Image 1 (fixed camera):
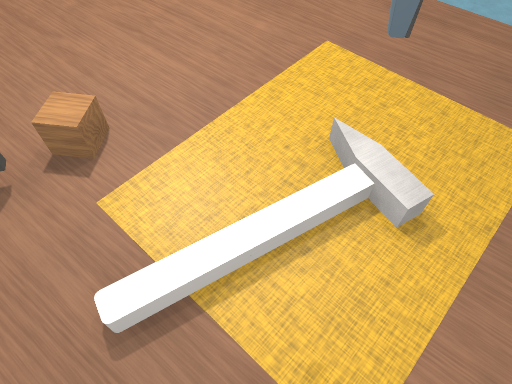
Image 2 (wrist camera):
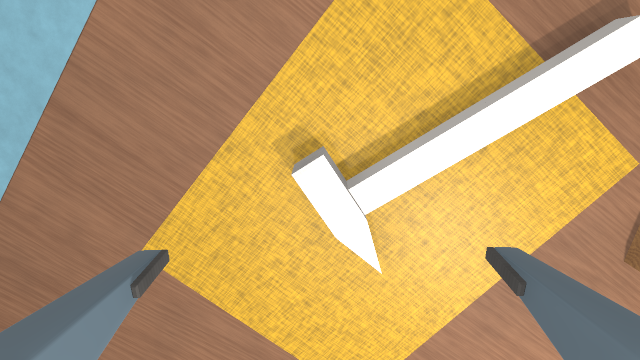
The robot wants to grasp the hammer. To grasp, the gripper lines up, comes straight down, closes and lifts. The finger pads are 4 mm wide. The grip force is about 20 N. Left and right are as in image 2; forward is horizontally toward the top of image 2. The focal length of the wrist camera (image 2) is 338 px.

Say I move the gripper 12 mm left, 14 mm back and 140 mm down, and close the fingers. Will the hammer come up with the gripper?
No.
